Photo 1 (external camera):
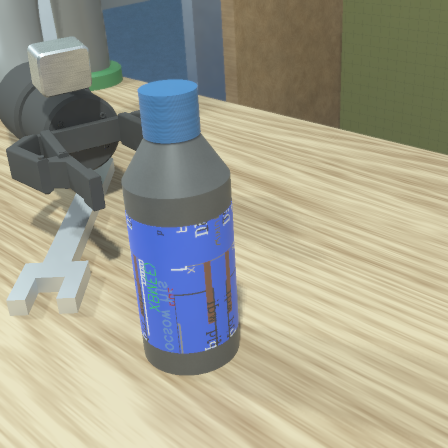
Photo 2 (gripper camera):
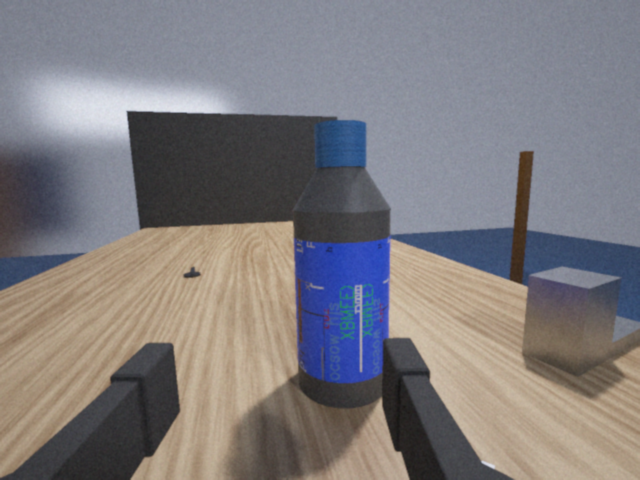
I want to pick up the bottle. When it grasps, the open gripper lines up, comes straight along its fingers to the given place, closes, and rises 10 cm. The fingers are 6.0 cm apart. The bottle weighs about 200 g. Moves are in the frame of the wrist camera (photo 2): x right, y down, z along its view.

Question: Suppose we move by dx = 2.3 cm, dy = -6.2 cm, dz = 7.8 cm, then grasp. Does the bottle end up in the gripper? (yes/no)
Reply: yes

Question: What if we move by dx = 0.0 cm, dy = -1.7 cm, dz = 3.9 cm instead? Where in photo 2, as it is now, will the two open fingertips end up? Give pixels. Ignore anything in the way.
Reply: [220, 295] and [364, 292]

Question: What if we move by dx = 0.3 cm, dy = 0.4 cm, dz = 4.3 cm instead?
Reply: [228, 344] and [369, 341]

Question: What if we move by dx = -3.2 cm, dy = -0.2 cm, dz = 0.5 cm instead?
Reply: [80, 363] and [274, 359]

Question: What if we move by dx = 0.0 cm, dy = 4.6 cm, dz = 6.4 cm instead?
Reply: [234, 416] and [357, 413]

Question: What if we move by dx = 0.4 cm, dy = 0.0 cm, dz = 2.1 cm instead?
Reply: [215, 352] and [382, 349]

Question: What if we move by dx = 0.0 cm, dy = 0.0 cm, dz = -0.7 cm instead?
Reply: [166, 388] and [386, 384]
